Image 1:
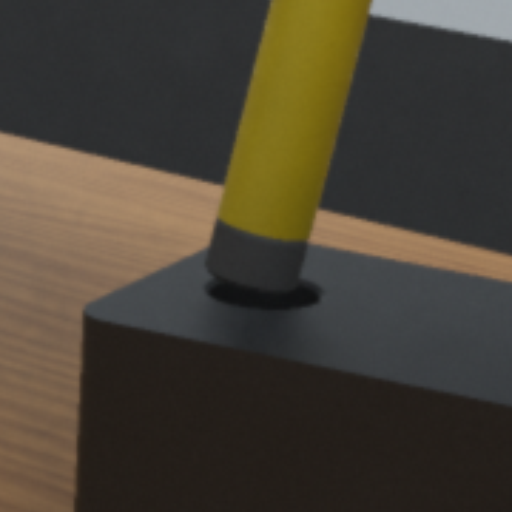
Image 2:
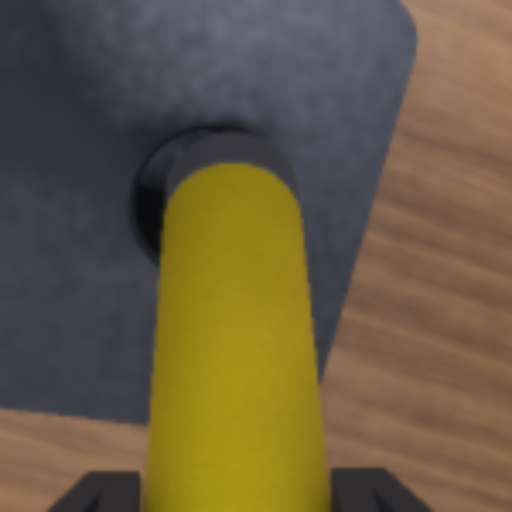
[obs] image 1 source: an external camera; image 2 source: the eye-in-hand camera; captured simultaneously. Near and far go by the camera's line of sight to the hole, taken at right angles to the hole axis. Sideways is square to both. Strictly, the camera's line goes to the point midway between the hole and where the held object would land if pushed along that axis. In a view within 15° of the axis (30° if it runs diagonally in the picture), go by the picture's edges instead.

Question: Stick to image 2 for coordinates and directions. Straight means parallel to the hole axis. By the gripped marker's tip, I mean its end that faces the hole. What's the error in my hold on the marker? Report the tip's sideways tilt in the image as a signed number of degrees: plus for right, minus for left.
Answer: 10.6°

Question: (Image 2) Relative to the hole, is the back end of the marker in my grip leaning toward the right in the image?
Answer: No

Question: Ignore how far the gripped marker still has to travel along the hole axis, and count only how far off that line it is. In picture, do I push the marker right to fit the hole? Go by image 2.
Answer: No

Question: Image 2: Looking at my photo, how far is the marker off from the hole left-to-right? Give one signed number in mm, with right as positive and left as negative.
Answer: +3 mm

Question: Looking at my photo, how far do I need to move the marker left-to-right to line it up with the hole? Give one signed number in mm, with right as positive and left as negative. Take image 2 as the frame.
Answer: -3 mm

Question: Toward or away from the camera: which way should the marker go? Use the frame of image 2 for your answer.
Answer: Away from the camera

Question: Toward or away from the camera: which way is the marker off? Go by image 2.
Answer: Toward the camera
